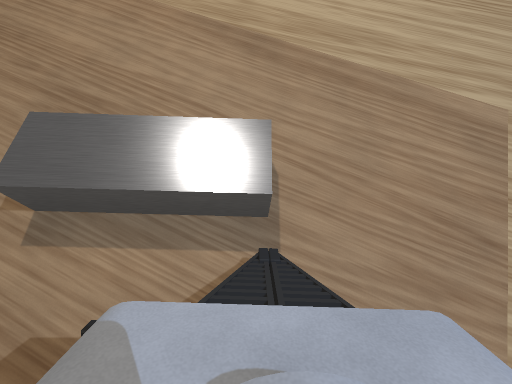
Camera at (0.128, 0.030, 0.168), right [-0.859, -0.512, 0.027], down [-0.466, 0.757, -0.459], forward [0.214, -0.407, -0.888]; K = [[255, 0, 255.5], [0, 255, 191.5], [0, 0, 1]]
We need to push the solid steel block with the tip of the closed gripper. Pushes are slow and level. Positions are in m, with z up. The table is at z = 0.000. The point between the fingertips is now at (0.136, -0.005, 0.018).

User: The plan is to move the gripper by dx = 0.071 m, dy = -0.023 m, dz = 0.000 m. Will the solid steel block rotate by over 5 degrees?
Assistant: Yes

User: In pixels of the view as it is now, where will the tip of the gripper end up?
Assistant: (193, 175)

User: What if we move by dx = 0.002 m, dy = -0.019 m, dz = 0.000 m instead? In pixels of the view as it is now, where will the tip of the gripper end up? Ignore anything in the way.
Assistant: (279, 230)

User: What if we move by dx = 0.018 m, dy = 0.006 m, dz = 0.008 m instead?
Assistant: (235, 247)

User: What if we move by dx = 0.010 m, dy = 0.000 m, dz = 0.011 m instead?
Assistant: (252, 244)
